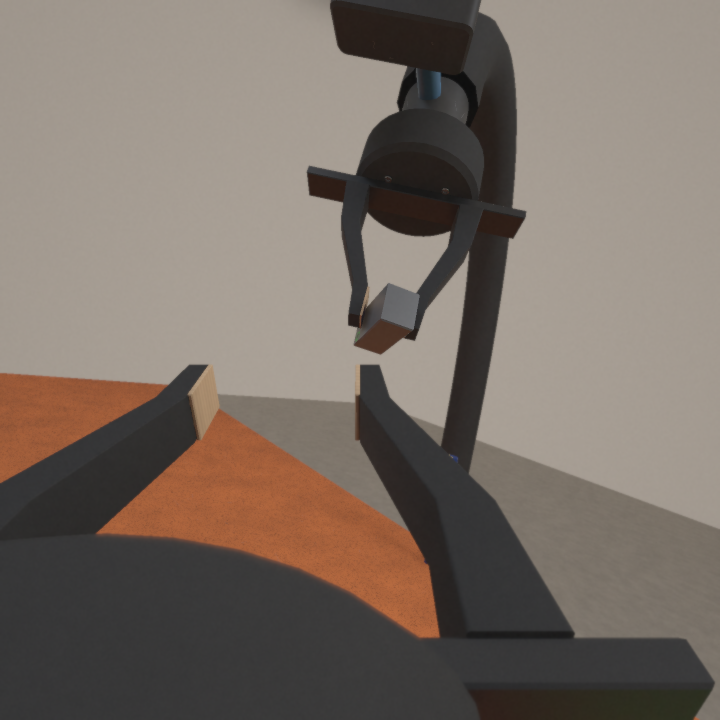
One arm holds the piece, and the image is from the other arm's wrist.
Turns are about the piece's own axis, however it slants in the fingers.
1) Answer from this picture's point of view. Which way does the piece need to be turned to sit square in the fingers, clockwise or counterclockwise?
Counterclockwise
